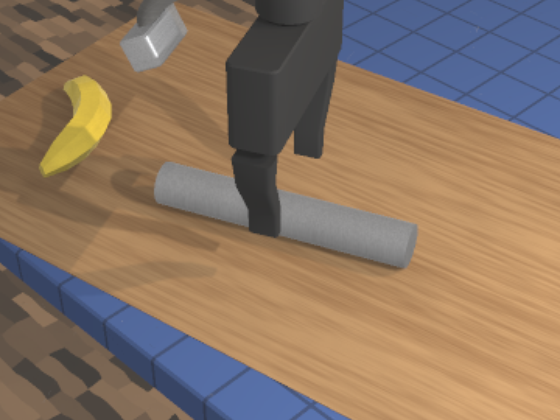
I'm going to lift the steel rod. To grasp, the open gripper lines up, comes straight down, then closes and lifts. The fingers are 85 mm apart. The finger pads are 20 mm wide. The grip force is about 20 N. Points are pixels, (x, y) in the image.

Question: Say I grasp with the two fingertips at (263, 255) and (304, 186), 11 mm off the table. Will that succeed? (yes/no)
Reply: yes
